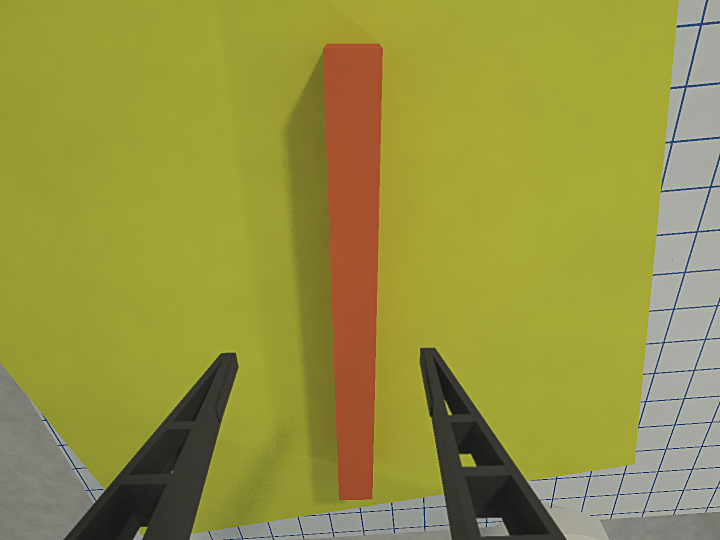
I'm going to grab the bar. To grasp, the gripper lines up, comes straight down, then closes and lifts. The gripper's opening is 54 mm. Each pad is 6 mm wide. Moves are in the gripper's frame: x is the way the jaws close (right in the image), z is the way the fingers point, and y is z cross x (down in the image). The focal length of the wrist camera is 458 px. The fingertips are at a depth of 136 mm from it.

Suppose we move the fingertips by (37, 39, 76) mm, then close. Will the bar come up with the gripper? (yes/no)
no

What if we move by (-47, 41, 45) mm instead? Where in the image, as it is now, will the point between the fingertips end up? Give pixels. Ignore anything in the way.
(229, 363)

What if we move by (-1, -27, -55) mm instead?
(296, 456)

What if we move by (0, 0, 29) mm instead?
(332, 302)

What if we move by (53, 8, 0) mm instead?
(503, 374)

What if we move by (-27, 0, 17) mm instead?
(249, 324)

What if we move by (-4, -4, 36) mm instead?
(321, 283)

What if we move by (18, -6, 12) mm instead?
(387, 316)

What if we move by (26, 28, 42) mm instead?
(402, 339)
